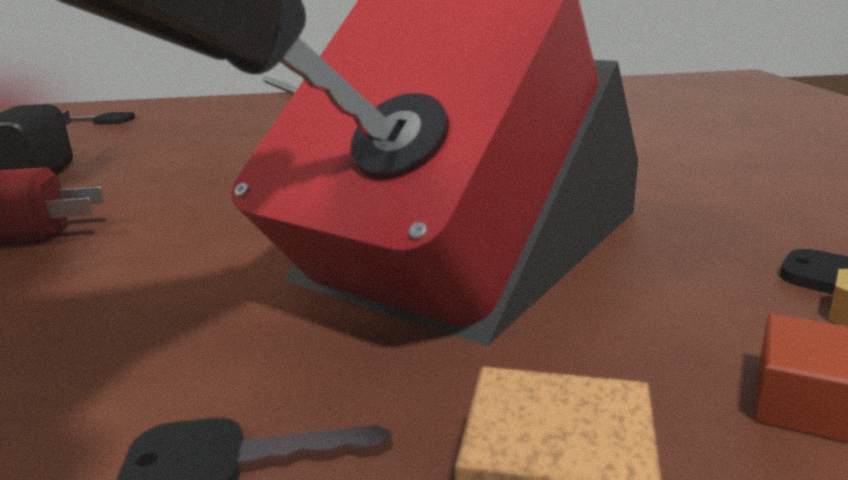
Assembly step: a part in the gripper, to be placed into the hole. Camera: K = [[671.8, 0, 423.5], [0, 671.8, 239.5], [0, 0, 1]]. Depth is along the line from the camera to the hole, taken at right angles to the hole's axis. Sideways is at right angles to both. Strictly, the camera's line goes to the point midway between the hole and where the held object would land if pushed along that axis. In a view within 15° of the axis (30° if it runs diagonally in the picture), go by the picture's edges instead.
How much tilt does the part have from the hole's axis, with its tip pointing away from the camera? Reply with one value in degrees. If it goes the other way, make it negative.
-22

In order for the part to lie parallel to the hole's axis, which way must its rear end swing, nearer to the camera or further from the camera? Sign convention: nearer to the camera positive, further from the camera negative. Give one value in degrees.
22

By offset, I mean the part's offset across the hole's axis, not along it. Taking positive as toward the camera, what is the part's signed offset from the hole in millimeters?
+2.8 mm

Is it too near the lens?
Yes

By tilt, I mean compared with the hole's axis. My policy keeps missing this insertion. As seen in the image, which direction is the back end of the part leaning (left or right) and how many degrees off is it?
Left, 15 degrees

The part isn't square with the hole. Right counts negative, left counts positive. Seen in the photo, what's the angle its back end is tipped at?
15°

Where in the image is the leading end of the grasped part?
x=385, y=137

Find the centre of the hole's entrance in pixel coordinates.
x=396, y=130

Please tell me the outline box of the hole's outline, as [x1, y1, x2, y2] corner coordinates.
[385, 118, 407, 142]

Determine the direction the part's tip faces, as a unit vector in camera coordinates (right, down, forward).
[0.69, 0.58, 0.44]

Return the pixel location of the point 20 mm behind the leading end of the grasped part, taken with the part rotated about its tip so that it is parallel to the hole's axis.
x=347, y=77

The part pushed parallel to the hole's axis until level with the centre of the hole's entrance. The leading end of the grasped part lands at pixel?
x=389, y=143
